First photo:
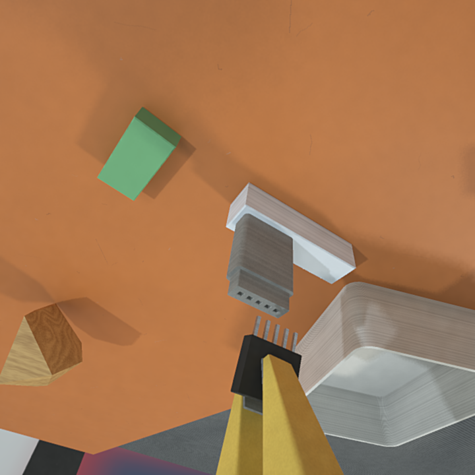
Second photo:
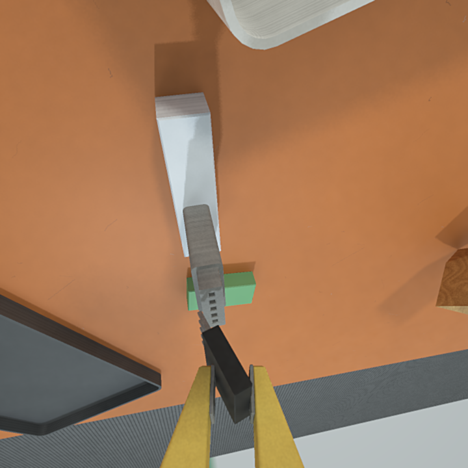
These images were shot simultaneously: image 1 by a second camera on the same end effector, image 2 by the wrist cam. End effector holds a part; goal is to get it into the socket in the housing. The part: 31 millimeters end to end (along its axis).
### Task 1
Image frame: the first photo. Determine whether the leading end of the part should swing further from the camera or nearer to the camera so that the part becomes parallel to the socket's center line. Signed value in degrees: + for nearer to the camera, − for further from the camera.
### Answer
-15
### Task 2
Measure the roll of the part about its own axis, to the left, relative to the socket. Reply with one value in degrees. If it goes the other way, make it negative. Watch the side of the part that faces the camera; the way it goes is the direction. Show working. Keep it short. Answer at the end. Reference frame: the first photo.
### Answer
Across its leading end, its midline runs from x=257, y=315 to x=296, y=333
Matched to the socket, that would run from x=257, y=315 to x=297, y=333
So it's rolled about 1° to the right
=> -1
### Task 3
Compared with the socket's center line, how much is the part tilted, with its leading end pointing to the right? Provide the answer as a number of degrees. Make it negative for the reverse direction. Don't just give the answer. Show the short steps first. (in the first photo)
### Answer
Leading end at x=277, y=324
30 mm back along its center line: x=262, y=398
If it were straight, that would be at x=275, y=396
The difference has a component of 12.0 px to the left
At about 2.64 px/mm, that's 12.0 / 2.64 = 4.5 mm
Its back end leans asin(4.5 / 30) = 9° that way, so its leading end points to the right
=> 9
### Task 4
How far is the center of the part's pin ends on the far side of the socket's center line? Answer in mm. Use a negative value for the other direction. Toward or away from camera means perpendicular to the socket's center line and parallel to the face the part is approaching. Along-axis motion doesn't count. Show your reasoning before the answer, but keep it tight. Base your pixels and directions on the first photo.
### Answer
The first photo: leading end at x=277, y=324, socket at x=258, y=302
The second photo: leading end at x=201, y=327, socket at x=213, y=308
Let g be the gap along the axis, d the offset away from the first photo's camera, and s the offset to the right in the first photo
s ≈ 9.1 mm
In the first photo it looks 8.6 mm out along the axis: 0.82 g + 0.57 d - 0.02 s = 8.6
In the second photo it looks 5.8 mm out along the axis: 0.85 g - 0.28 d - 0.45 s = 5.8
Solving: g = 11.3 mm, d = -0.9 mm
=> -0.9
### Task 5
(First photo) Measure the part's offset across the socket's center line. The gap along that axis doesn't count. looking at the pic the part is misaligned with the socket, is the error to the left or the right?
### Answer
to the right
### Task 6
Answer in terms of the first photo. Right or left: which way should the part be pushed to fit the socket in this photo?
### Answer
It should be pushed to the left.
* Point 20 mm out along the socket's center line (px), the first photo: x=255, y=342
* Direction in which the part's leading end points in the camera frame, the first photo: [0.25, -0.84, 0.49]
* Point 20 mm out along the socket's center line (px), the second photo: x=221, y=354
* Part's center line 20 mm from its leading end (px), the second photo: x=226, y=374
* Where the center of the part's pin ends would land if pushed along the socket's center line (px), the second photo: x=197, y=302
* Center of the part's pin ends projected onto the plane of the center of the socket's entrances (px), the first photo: x=278, y=303
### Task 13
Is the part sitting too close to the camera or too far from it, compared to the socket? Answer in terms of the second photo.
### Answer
Too close
